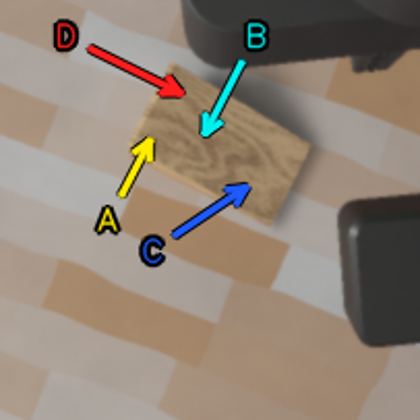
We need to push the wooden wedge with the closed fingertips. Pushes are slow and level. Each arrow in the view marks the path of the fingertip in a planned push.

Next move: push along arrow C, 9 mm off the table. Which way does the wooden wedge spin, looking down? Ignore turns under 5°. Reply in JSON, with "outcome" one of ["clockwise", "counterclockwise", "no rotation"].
{"outcome": "counterclockwise"}
